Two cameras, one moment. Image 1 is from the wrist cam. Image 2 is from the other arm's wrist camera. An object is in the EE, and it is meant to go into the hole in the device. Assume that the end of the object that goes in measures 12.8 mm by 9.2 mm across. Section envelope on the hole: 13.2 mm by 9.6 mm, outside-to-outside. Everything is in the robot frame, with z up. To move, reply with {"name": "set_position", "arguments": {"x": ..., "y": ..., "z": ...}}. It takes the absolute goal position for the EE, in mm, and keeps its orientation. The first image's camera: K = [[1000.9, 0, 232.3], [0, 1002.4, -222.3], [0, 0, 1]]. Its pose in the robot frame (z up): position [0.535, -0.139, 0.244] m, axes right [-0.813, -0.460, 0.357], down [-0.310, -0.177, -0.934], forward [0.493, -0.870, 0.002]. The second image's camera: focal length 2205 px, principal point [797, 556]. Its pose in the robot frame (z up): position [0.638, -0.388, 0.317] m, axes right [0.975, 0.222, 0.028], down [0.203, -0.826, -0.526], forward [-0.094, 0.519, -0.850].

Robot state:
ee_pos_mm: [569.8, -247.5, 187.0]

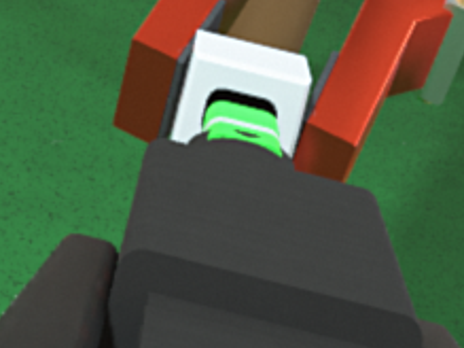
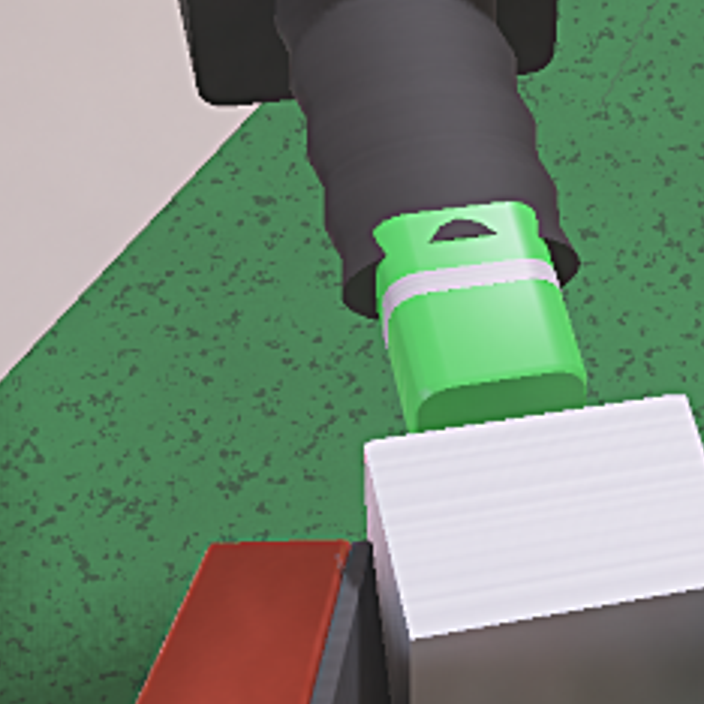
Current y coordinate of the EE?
-247.5
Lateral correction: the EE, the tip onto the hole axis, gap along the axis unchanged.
{"name": "set_position", "arguments": {"x": 569.8, "y": -247.5, "z": 187.0}}
